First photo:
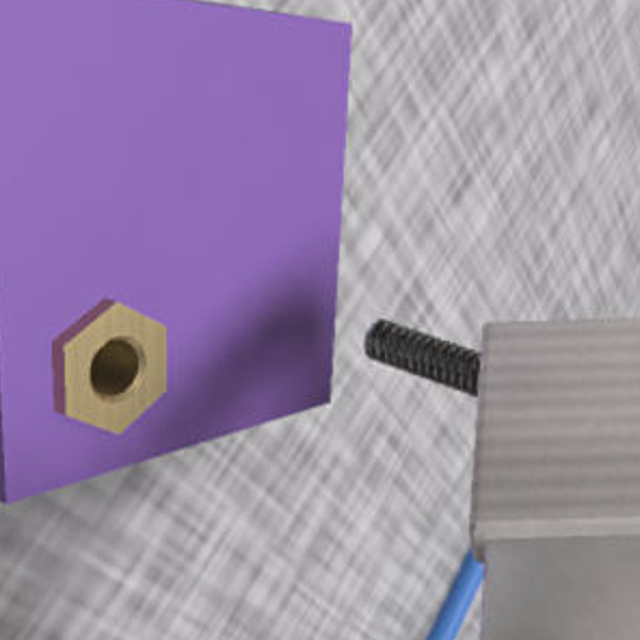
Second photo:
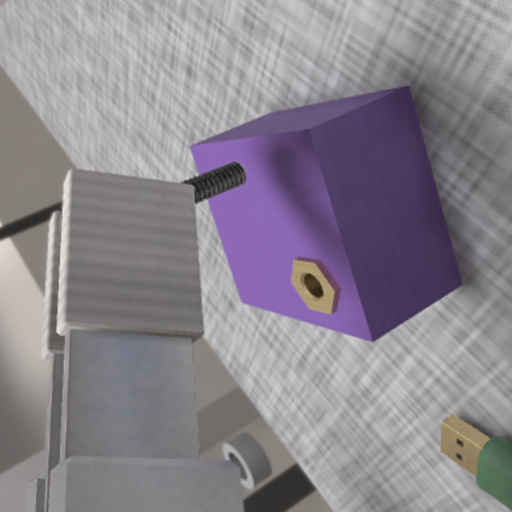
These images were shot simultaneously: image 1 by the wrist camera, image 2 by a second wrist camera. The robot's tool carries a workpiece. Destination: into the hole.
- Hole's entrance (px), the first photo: (118, 369)
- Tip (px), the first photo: (375, 338)
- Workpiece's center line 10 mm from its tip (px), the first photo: (437, 360)
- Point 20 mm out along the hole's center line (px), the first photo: (250, 416)
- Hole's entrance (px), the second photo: (311, 286)
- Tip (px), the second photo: (238, 172)
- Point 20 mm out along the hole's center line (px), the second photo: (248, 322)
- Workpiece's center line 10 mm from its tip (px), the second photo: (205, 186)
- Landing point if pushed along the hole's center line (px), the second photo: (270, 158)
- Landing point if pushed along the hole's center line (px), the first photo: (320, 322)
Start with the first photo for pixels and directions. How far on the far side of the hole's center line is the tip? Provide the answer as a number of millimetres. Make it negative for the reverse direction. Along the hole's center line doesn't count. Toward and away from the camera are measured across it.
30.8
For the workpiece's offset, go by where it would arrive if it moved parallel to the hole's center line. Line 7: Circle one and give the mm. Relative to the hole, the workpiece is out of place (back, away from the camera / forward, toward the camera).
Back, away from the camera, 30.8 mm
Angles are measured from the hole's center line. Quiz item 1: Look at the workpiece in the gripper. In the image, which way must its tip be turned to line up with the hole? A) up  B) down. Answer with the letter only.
B
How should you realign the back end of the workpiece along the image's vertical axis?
Tilt it up
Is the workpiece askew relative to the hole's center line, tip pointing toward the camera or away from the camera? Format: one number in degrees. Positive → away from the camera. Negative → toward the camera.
-4
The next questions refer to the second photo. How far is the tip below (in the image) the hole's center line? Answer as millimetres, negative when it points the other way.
-31.8
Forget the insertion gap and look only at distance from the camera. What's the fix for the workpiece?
Move it away from the camera.
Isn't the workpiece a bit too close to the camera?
Yes
